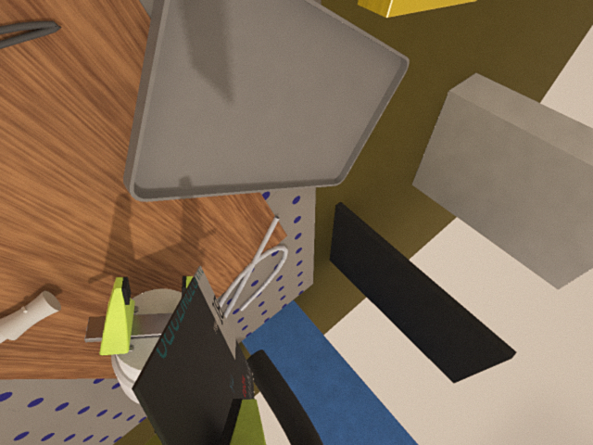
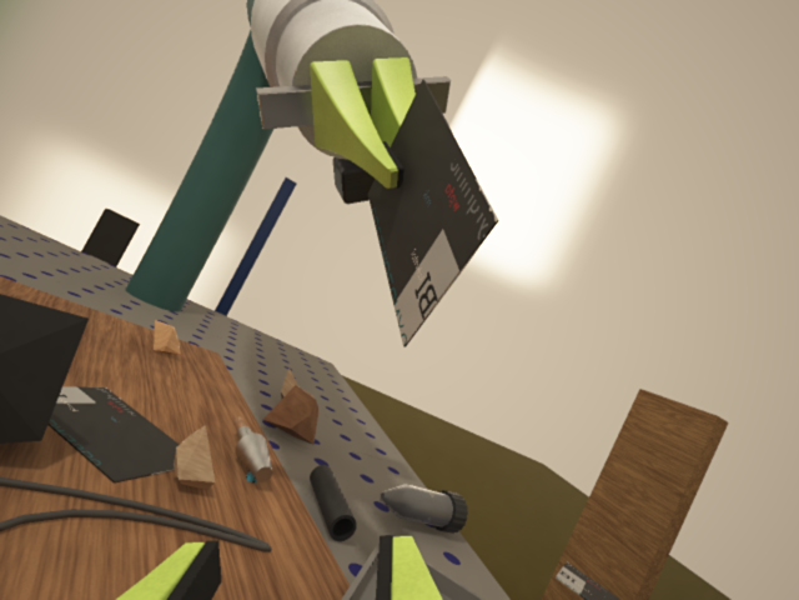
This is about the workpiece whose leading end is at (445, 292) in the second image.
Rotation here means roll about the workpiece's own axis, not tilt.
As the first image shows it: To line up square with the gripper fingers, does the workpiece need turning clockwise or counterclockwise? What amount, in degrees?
Clockwise, 21.1 deg
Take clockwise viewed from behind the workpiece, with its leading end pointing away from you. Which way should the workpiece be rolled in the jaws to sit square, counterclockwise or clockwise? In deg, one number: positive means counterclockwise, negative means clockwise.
-21.1
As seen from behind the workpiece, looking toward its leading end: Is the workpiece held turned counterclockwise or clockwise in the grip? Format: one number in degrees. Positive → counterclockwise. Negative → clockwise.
+21.1
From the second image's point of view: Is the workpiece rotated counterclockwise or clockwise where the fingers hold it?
Clockwise
